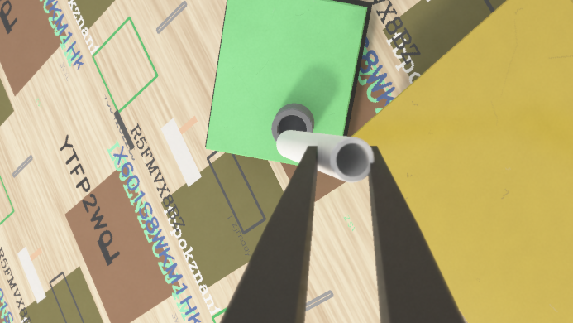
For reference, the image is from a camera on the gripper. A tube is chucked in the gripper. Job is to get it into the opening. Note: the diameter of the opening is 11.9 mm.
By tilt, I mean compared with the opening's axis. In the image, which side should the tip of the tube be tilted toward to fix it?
Right
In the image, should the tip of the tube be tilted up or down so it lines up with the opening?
up
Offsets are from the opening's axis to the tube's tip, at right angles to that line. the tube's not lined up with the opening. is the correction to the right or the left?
to the left
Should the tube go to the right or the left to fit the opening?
It should go to the left.
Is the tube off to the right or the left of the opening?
It's off to the right.
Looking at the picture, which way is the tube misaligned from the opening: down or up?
Down
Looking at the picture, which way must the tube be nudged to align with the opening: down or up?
Up
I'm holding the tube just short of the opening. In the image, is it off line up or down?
down
